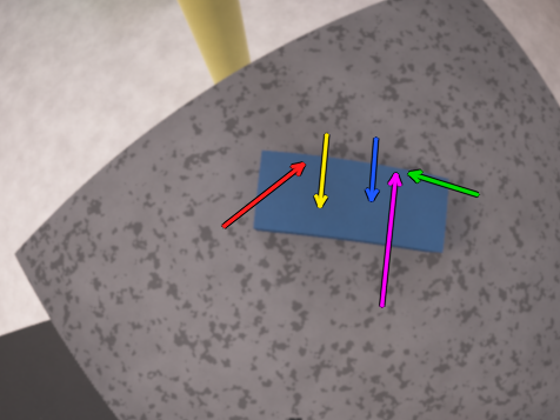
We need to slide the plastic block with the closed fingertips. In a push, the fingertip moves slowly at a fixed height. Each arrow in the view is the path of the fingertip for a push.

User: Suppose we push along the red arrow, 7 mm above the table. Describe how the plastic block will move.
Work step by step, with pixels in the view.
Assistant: The push goes from (224, 226) to (302, 164).
In the view, it goes mostly right.
The center of mass is at (352, 202).
The push's line passes above the center of mass.
Pushing right, above the center of mass, turns it clockwise.
Answer: It slides, and turns clockwise by about 20° (seen from above).
